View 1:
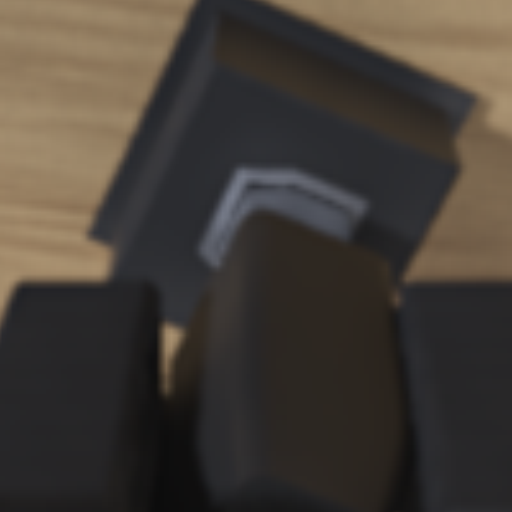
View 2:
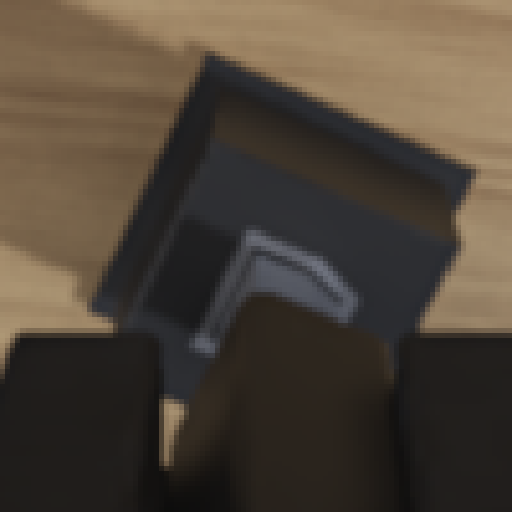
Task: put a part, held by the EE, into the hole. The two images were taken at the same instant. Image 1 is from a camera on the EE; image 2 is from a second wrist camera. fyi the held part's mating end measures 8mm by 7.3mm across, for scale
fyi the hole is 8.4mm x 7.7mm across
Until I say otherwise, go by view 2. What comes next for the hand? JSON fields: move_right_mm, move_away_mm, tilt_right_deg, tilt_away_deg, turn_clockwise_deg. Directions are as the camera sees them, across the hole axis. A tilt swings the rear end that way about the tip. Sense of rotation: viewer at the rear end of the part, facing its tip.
{"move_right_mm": 0.0, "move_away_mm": -0.1, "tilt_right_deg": 0, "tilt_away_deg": 0, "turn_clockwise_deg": 0}
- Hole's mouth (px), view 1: [278, 236]
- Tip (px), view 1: [278, 238]
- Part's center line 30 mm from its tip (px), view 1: [278, 476]
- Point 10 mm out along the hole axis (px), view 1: [278, 300]
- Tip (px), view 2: [279, 317]
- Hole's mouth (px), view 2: [279, 313]
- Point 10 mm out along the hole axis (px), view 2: [279, 379]
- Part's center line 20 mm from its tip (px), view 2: [279, 463]
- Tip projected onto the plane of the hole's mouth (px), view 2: [279, 314]
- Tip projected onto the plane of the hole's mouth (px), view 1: [278, 235]

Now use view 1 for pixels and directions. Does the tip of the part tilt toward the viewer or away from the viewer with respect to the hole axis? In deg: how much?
0°
